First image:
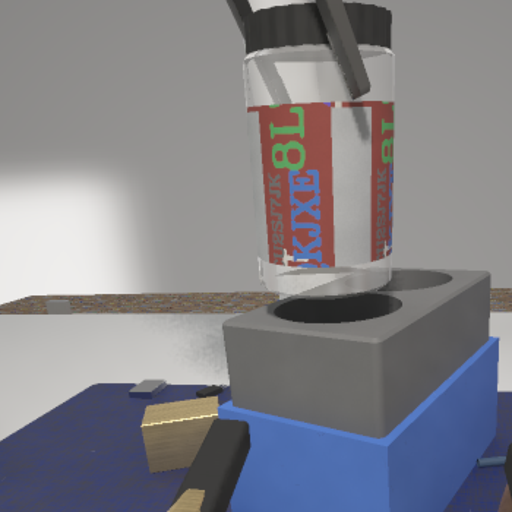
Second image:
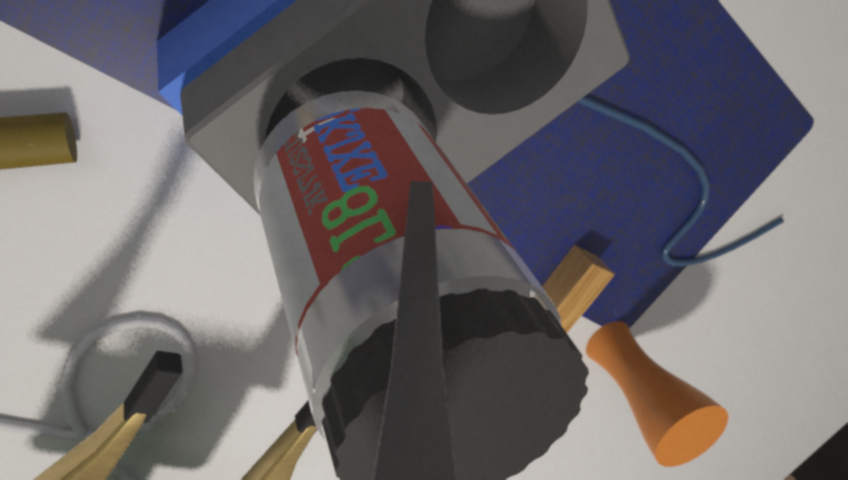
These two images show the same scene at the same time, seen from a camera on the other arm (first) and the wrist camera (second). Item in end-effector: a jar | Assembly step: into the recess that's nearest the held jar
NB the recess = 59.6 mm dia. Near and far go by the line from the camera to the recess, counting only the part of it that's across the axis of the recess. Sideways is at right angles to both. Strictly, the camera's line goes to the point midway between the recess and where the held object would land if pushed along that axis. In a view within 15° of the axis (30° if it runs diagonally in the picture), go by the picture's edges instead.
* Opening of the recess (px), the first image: (337, 306)
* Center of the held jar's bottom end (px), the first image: (325, 281)
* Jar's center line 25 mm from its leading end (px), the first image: (324, 224)
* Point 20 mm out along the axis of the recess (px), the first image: (335, 263)
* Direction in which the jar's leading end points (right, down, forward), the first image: [0.03, 0.92, 0.39]
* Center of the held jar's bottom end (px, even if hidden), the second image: (345, 173)
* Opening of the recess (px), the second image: (354, 146)
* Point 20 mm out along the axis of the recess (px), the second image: (370, 171)
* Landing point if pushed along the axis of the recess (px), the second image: (336, 156)
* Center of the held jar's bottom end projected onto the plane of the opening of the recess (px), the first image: (327, 309)

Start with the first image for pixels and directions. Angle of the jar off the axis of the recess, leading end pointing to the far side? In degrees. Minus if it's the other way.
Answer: 5

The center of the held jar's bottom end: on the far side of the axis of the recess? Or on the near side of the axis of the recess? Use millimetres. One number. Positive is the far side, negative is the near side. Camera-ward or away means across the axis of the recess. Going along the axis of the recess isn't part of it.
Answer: -5
